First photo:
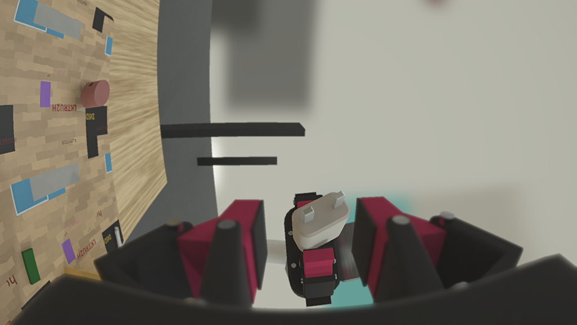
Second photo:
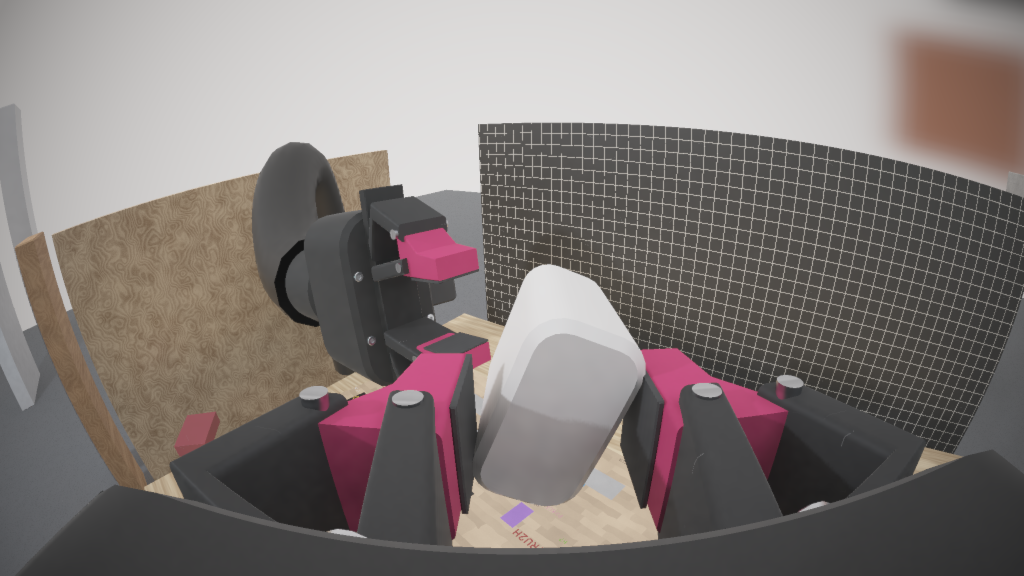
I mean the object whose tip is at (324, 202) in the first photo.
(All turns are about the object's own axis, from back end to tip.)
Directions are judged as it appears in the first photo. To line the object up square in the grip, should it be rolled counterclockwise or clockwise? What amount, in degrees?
22° clockwise

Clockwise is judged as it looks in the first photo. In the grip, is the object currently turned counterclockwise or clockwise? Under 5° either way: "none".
counterclockwise

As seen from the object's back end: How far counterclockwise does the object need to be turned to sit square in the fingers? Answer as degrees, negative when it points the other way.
22

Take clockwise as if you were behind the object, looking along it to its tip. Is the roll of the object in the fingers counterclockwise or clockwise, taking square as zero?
clockwise
